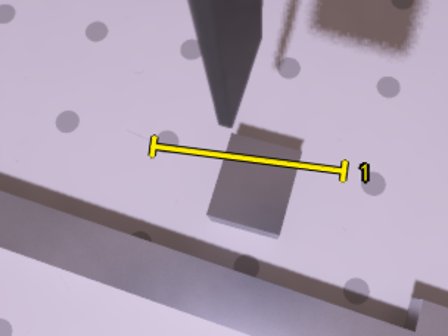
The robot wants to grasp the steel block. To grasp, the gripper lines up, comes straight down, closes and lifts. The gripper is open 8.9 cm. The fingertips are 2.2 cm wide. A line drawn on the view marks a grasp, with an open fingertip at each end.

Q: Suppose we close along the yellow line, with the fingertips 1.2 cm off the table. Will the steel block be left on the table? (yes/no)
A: no
